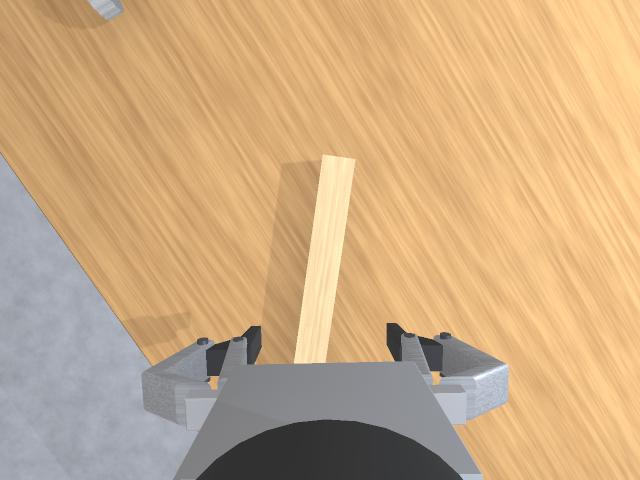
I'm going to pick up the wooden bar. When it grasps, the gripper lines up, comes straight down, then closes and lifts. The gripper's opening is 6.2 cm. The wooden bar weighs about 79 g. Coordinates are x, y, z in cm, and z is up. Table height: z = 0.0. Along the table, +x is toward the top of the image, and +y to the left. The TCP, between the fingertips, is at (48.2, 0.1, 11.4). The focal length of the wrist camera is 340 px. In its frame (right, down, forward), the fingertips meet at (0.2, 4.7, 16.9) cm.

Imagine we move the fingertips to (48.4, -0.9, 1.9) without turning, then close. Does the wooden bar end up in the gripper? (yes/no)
yes
